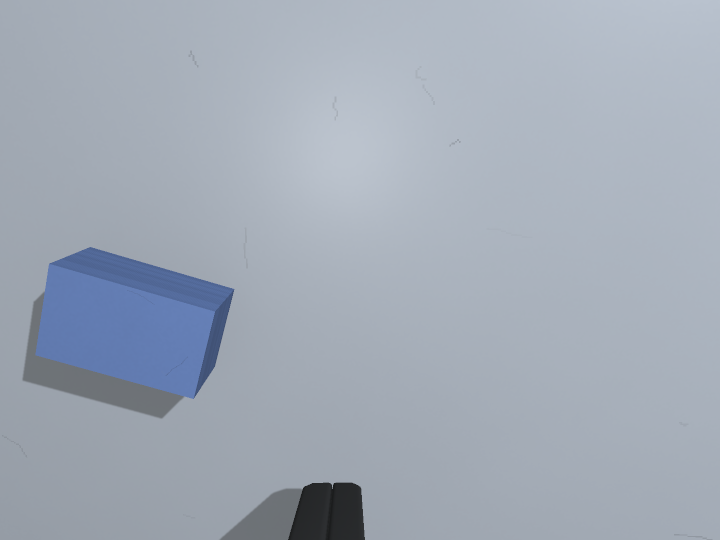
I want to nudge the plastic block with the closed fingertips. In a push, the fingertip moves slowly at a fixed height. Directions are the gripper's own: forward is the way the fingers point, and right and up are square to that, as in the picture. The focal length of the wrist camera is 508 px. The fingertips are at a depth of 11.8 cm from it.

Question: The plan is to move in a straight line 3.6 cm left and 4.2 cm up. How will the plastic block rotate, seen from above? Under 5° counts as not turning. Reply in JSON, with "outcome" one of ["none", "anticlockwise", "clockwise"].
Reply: {"outcome": "none"}

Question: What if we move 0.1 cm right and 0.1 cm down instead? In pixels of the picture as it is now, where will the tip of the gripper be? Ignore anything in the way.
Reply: (337, 494)
